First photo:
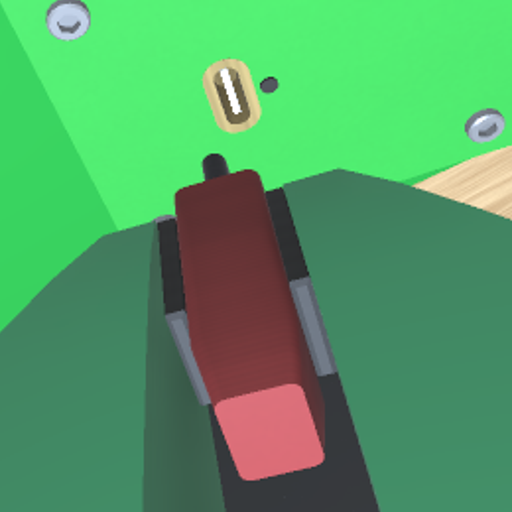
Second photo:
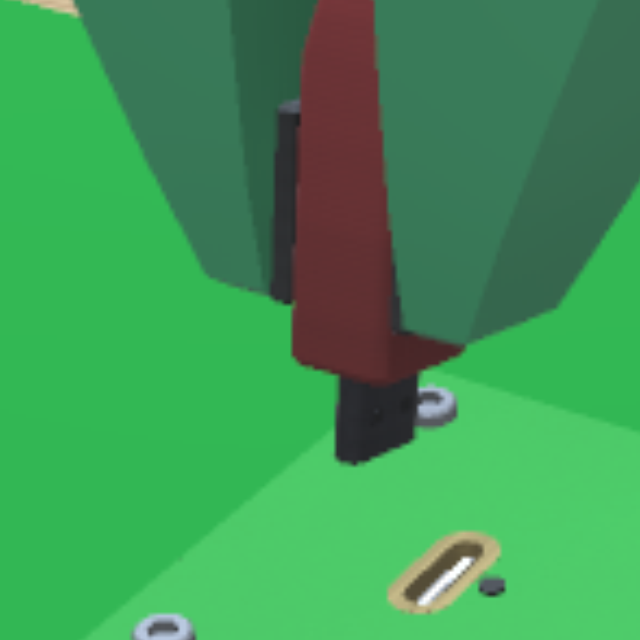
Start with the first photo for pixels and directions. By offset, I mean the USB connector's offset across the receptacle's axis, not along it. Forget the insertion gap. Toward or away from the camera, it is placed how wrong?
Too far away from the camera

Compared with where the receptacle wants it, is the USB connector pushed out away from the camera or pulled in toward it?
Pushed out

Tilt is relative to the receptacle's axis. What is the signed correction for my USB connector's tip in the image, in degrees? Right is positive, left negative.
-2.6°

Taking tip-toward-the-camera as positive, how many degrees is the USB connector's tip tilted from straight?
-15.1 degrees

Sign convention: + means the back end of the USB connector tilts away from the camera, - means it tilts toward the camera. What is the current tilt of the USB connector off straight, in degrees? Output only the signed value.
-15.1

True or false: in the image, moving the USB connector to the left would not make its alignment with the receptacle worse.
False

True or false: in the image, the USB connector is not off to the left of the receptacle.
False

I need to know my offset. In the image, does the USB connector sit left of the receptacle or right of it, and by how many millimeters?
Left of it, 4.0 mm
